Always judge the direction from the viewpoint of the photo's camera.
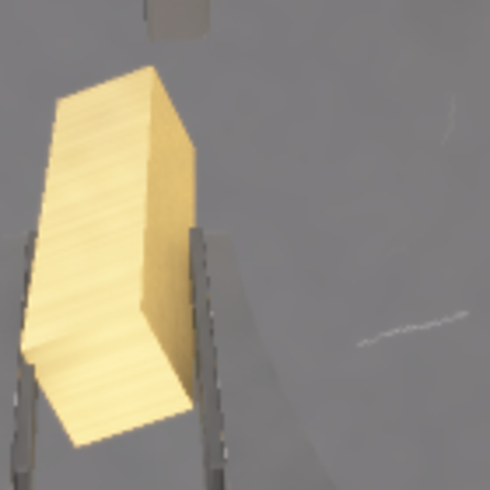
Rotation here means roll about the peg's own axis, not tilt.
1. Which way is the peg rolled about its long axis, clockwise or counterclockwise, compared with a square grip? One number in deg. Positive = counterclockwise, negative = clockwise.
24
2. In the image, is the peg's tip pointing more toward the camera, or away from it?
Away
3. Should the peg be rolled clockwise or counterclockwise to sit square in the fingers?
Clockwise
